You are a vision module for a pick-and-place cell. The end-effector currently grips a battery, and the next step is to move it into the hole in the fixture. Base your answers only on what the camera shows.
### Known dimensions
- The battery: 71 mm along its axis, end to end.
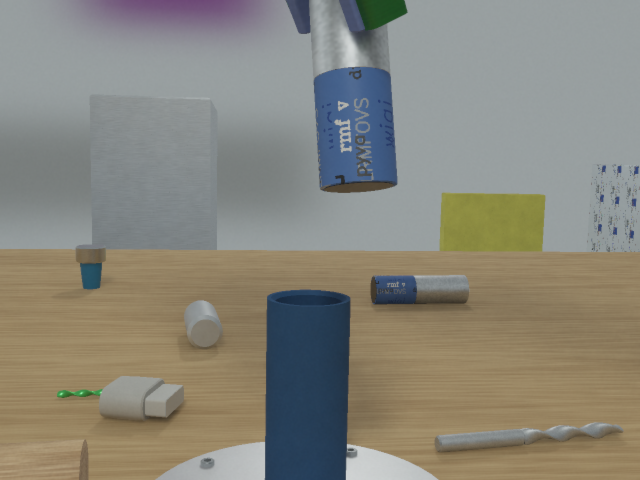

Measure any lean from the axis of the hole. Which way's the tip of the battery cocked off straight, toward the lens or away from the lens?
Toward
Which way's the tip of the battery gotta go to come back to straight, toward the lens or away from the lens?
Away
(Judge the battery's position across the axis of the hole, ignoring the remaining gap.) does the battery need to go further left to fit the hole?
yes
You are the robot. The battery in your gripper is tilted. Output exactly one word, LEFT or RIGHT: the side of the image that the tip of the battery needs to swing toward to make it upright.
LEFT
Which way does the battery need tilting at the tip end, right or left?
Left
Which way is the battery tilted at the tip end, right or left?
Right
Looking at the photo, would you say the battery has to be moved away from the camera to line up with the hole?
Yes
